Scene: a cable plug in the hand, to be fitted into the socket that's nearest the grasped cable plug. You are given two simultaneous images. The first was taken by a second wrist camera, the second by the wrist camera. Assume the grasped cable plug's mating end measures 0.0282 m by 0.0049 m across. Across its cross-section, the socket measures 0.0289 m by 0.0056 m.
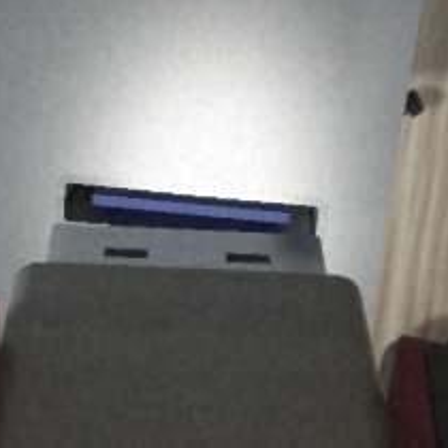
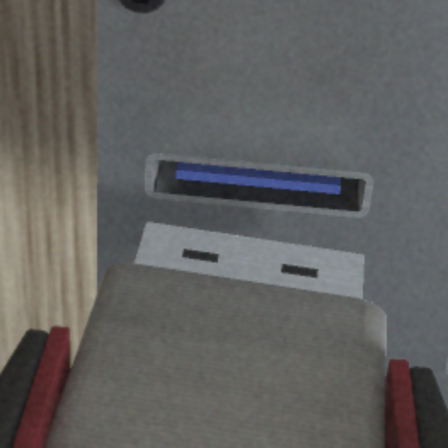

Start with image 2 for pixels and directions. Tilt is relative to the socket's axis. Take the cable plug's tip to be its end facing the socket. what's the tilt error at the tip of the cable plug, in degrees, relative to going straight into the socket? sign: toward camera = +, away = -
+5°
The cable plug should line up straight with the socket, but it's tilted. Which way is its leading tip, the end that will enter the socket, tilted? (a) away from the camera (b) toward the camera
b
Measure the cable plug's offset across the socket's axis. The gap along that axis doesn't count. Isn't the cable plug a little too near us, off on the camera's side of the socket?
No
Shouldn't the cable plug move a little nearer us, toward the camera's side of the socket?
Yes
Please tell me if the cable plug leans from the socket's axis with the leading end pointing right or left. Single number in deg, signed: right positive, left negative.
+5
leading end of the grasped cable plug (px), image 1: [185, 247]
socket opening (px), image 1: [190, 213]
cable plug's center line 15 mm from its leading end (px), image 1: [186, 348]
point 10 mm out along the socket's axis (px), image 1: [183, 276]
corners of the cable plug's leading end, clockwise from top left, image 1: [52, 221], [320, 234], [315, 272], [50, 260]
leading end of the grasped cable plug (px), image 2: [253, 250]
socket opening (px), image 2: [258, 185]
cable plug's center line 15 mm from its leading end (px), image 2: [236, 346]
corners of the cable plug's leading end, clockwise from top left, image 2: [146, 220], [364, 253], [359, 280], [146, 247]
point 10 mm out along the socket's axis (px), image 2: [254, 235]
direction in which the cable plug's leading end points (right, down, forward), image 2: [0.14, -0.51, 0.85]
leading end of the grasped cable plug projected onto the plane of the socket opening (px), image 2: [256, 204]
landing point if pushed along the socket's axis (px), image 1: [191, 191]
